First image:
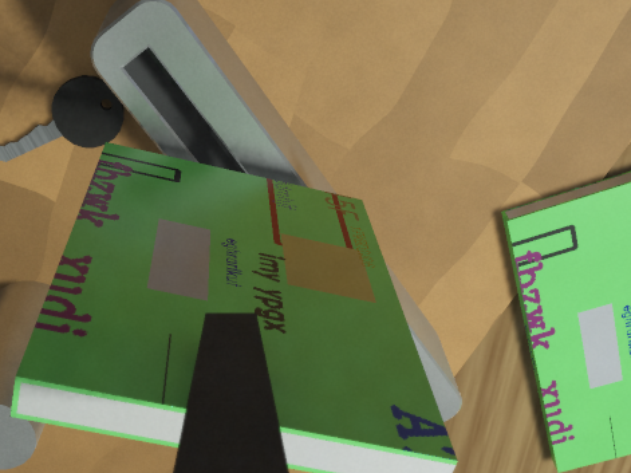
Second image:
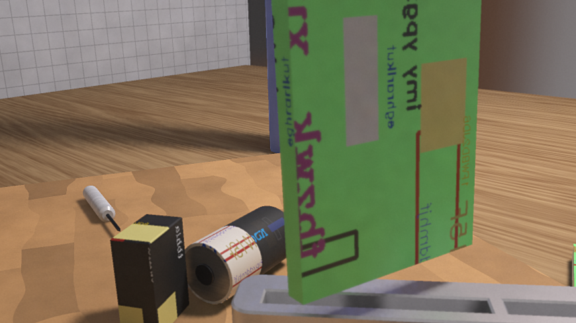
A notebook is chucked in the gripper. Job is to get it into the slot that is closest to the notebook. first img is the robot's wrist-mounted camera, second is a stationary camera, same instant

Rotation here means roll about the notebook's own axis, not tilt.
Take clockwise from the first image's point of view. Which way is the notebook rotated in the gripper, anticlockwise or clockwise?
Clockwise

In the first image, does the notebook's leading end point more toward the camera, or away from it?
Away
